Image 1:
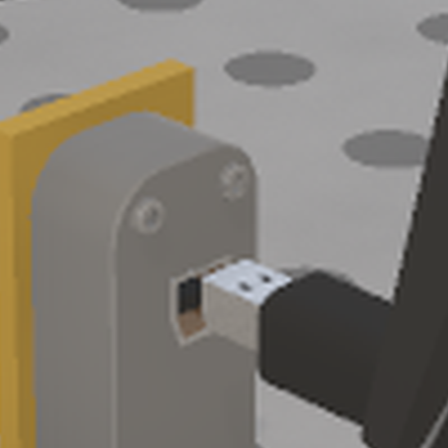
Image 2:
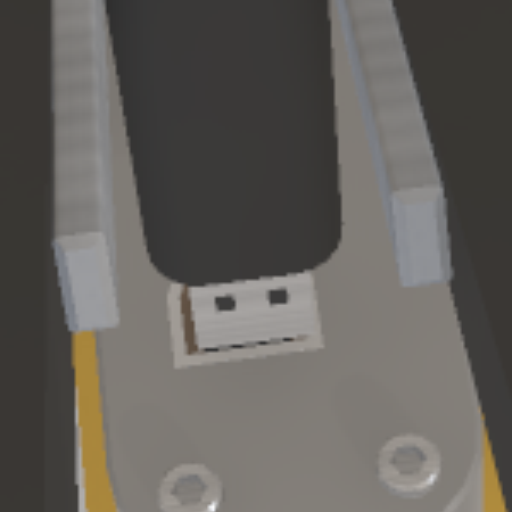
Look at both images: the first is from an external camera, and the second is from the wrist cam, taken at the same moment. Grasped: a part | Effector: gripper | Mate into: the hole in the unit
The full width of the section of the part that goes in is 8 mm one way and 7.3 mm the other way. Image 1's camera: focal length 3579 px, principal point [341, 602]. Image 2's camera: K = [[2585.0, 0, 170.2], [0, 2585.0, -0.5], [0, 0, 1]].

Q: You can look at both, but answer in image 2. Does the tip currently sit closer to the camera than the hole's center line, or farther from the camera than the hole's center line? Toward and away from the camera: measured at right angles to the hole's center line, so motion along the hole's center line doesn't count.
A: closer
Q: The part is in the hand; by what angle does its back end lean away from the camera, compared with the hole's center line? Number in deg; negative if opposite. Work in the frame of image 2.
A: 0
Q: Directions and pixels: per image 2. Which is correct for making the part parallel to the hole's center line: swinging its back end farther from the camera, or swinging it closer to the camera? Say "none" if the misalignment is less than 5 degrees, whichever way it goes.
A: none
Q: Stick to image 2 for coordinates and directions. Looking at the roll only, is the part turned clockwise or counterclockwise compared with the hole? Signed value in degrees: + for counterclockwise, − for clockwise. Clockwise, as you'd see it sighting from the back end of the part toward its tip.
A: 0
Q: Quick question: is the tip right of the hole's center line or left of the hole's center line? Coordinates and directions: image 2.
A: right
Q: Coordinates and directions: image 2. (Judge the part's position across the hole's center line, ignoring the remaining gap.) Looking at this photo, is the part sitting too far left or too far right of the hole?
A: It's sitting too far right.
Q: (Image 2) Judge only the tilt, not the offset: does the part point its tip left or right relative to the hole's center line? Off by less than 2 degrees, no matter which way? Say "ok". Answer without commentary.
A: ok
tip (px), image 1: [222, 294]
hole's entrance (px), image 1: [200, 302]
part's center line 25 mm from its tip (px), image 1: [368, 360]
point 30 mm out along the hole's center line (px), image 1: [377, 380]
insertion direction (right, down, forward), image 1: [-0.73, -0.36, 0.58]
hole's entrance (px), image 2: [241, 298]
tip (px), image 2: [250, 298]
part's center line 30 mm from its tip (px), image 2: [220, 33]
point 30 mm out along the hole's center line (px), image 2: [203, 44]
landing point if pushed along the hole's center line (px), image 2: [255, 331]
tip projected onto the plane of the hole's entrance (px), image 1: [196, 283]
